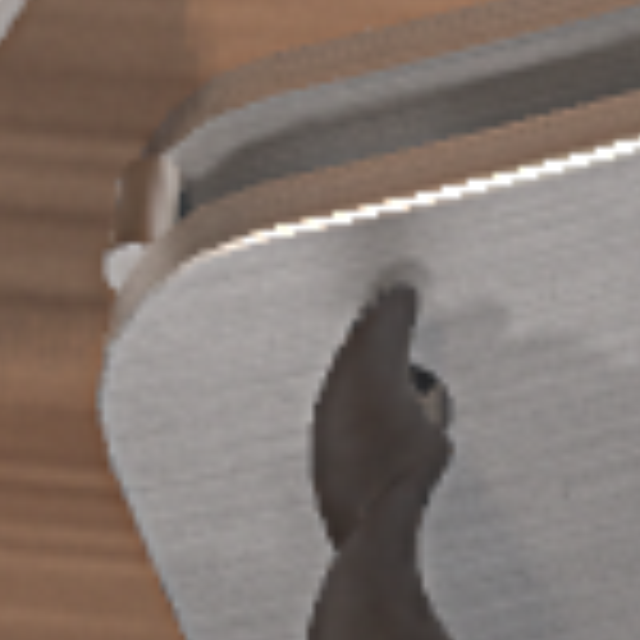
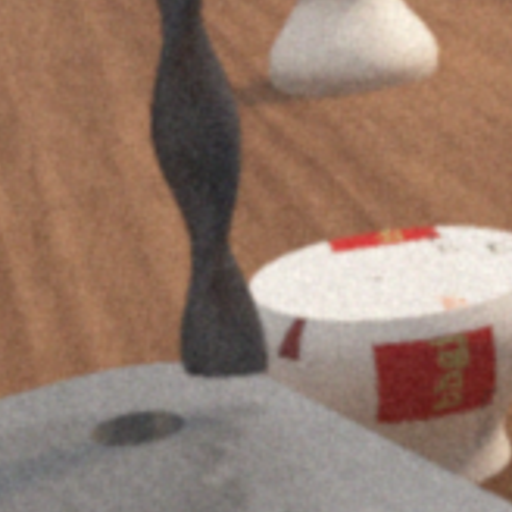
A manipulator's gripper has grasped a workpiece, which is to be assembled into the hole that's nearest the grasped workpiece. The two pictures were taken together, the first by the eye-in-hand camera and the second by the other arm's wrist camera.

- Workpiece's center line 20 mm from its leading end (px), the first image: (382, 488)
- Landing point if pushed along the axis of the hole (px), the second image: (231, 408)
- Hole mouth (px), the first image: (383, 412)
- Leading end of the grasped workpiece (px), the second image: (226, 371)
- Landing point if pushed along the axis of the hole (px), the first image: (378, 300)
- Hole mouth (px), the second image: (138, 428)

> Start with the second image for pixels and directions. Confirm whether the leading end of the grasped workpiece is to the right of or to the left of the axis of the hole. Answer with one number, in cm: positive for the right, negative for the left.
1.03

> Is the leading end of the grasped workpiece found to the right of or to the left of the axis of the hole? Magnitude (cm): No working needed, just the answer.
Right, 1.03 cm

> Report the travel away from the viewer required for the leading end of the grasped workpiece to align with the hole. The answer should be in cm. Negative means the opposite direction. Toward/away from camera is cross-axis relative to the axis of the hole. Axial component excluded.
-0.17
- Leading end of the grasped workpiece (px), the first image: (379, 331)
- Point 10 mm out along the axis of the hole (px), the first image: (385, 488)
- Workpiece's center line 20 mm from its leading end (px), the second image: (203, 191)
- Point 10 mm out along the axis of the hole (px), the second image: (123, 340)

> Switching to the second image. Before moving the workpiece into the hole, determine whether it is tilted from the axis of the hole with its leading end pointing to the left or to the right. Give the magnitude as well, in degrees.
Left, 1°

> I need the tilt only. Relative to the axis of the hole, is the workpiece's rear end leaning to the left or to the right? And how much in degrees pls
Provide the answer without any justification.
Right, 1°

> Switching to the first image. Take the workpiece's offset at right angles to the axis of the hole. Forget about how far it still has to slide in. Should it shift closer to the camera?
No
